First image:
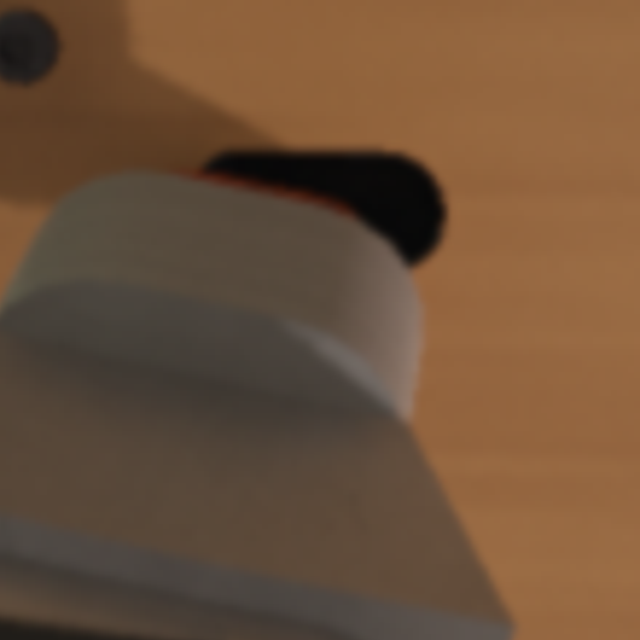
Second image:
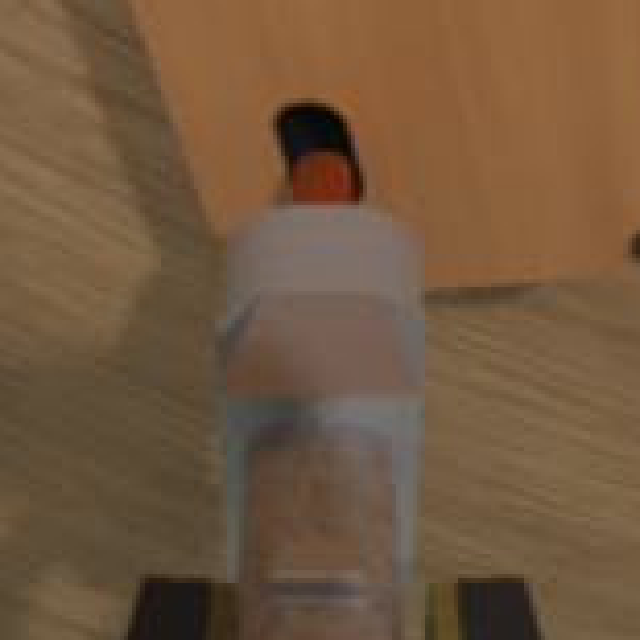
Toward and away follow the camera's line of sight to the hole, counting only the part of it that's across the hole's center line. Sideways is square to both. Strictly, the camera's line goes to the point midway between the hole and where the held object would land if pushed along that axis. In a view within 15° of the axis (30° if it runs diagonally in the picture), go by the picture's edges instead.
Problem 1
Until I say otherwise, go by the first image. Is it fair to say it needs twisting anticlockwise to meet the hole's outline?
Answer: Yes

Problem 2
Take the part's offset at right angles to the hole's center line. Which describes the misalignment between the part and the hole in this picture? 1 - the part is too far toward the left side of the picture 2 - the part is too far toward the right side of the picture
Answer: 1

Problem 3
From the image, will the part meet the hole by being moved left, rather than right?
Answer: No

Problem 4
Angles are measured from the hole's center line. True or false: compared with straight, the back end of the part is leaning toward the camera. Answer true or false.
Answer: false

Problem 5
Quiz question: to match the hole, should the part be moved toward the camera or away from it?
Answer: Toward it

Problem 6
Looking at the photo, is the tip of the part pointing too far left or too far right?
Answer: It's pointing too far left.

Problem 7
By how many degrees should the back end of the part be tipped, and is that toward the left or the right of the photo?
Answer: 4°, toward the left.

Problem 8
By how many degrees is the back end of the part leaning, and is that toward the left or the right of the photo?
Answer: 4°, toward the right.
